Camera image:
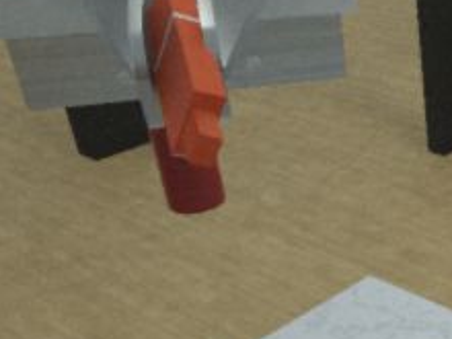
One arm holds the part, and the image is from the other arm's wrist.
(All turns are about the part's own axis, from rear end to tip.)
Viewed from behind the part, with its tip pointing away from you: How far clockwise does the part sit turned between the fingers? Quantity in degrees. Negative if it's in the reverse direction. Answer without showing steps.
-25.6
